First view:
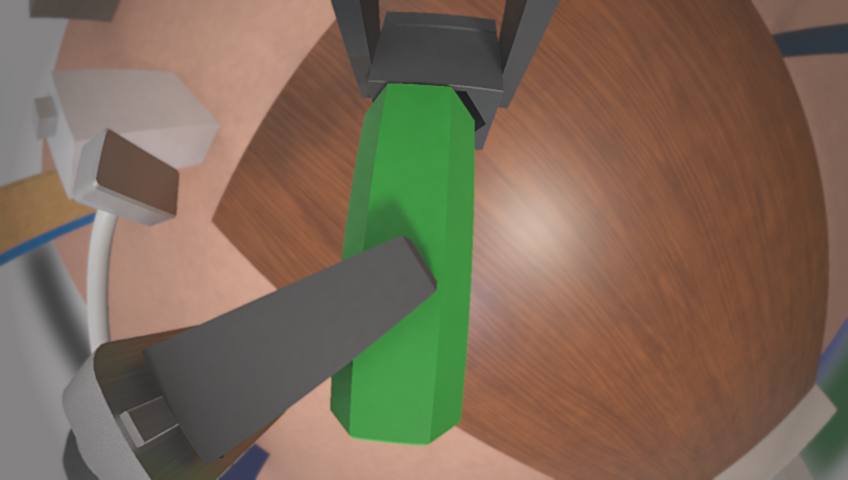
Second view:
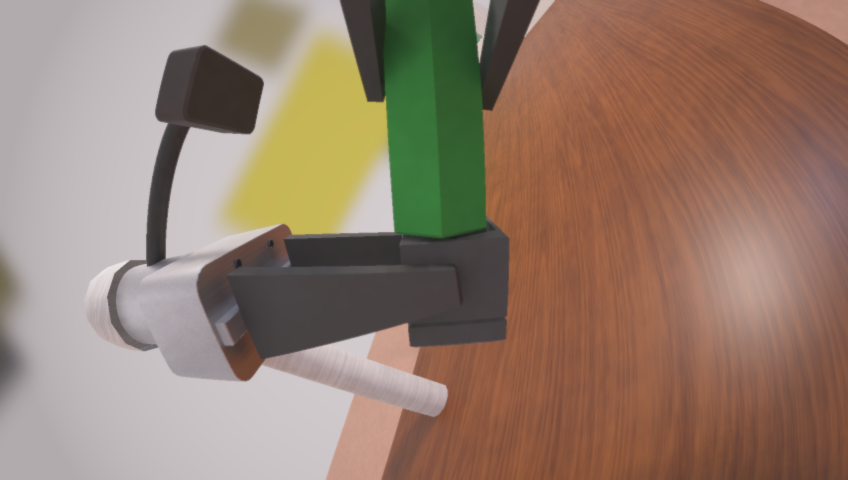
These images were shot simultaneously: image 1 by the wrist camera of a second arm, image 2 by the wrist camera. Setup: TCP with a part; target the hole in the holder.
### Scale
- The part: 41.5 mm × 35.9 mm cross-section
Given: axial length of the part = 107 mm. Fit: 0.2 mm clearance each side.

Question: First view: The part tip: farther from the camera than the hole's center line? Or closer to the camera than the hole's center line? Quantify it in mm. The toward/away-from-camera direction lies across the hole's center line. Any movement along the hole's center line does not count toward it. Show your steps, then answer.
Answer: The first view: leading end at [419, 113], hole at [433, 119]
The second view: leading end at [439, 226], hole at [450, 226]
Let g be the gap along the axis, d the offset away from the first view's camera, and s the offset to the right in the first view
s ≈ -5.4 mm
In the first view it looks -1.7 mm out along the axis: 0.8 g + 0.6 d + 0.02 s = -1.7
In the second view it looks -4.5 mm across the axis (right is positive): 1.0 d - 0.04 s = -4.5
Solving: g = 1.5 mm, d = -4.7 mm
Final answer: 4.7 mm closer

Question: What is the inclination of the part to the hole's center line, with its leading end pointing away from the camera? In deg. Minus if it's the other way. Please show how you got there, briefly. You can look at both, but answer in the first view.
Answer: Leading end at [419, 113]
50 mm back along its center line: [407, 244]
If it were straight, that would be at [407, 243]
The difference has a component of 0.6 px farther from the camera
At about 0.74 px/mm, that's 0.6 / 0.74 = 0.8 mm
Its rear end leans asin(0.8 / 50) = 1° that way, so its leading end points closer to the camera
Final answer: -1
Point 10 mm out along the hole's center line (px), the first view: [431, 139]
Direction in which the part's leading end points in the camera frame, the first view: [0.07, -0.97, 0.23]
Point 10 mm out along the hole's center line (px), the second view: [449, 204]
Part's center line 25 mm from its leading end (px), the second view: [436, 166]
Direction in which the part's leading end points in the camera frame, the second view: [0.05, 0.96, 0.26]
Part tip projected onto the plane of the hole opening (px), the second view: [439, 230]
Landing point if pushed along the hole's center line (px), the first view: [419, 110]

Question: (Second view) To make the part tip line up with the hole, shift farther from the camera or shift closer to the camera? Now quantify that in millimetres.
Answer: 5.5 mm farther

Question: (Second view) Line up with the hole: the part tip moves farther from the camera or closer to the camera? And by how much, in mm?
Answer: 5.5 mm farther
